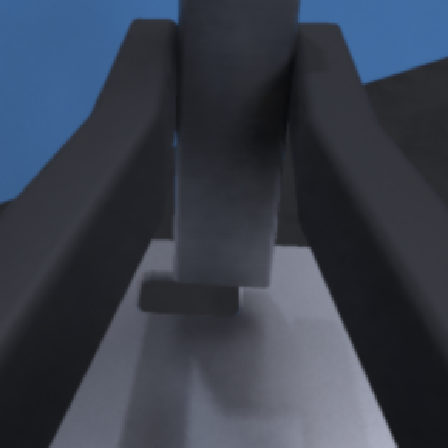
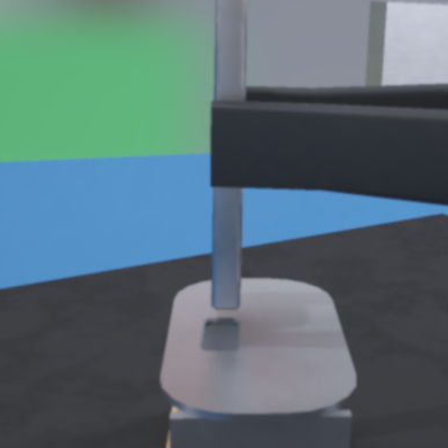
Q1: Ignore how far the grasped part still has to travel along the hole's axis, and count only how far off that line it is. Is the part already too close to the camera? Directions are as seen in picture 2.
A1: No
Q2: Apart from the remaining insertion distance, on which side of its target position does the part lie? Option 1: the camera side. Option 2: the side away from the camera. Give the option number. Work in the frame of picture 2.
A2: 2
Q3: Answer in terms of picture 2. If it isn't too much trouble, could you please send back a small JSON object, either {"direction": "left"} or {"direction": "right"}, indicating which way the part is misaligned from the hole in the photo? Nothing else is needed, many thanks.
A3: {"direction": "right"}
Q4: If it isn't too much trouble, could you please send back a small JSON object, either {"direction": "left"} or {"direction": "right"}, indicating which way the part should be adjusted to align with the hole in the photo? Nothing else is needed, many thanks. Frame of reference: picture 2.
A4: {"direction": "left"}
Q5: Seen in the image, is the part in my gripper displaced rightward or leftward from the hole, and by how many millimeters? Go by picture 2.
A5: Rightward, 1.3 mm
